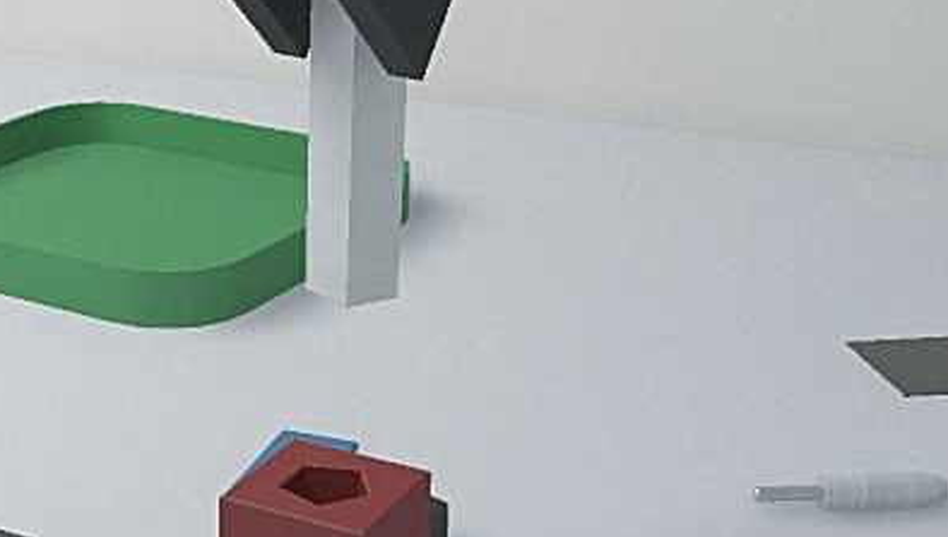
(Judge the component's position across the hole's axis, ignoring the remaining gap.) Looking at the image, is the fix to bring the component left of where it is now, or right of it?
The fix is to bring it left.
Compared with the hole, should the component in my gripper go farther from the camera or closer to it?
It should go closer to the camera.
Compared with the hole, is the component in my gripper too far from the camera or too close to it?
It's too far from the camera.
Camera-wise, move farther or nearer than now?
Nearer
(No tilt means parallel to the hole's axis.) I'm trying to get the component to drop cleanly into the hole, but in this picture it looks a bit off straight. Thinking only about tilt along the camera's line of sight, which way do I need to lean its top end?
Away from the camera
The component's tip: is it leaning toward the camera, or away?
away
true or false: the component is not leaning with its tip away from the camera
false
